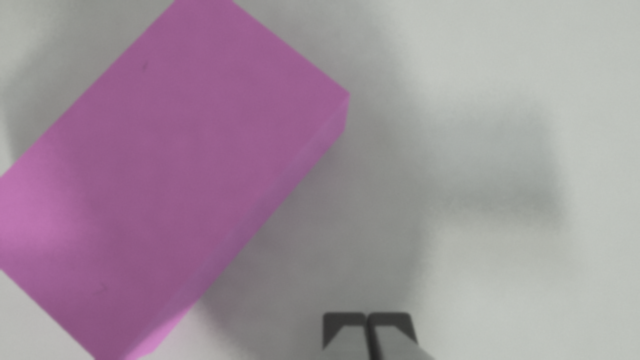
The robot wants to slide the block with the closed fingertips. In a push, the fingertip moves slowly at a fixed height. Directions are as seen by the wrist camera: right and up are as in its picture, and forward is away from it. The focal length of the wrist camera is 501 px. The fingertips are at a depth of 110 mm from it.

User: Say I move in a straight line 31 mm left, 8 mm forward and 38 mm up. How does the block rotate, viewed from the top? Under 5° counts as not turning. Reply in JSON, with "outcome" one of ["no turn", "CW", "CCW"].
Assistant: {"outcome": "CCW"}

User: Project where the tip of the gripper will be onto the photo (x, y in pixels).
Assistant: (231, 158)

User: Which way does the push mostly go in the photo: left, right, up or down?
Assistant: up

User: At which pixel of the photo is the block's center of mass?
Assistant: (175, 171)

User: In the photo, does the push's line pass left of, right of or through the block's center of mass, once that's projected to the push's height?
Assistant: Right of it
